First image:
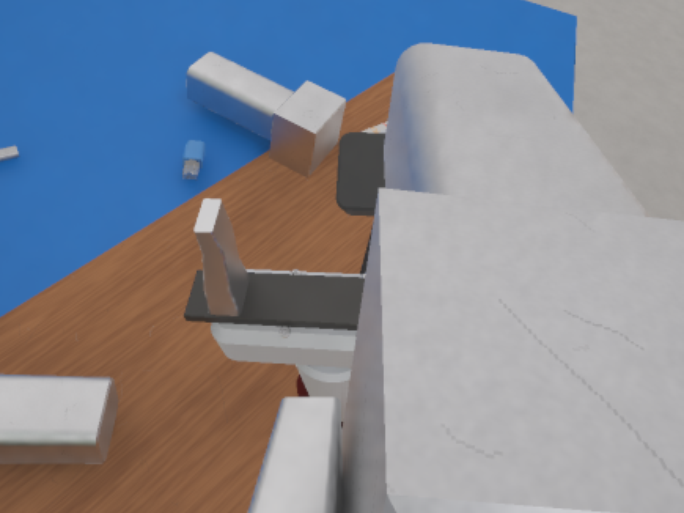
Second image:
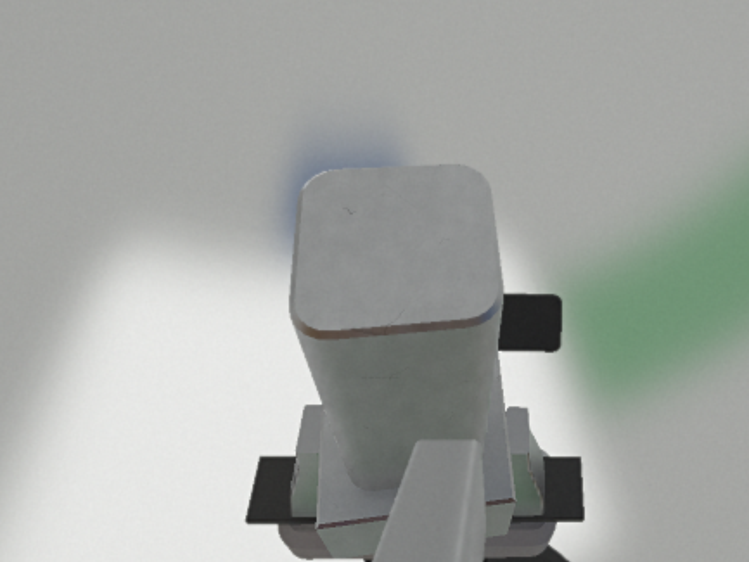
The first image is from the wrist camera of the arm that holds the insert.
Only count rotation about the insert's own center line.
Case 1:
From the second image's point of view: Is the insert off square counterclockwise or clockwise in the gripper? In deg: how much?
Counterclockwise, 7 degrees
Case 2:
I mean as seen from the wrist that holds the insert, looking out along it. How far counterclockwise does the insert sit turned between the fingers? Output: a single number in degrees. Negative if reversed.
-7
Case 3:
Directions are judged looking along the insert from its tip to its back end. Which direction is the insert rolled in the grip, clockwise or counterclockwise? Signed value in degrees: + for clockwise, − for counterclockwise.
-7
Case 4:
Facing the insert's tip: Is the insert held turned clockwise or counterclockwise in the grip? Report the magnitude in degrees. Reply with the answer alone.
Counterclockwise, 7 degrees
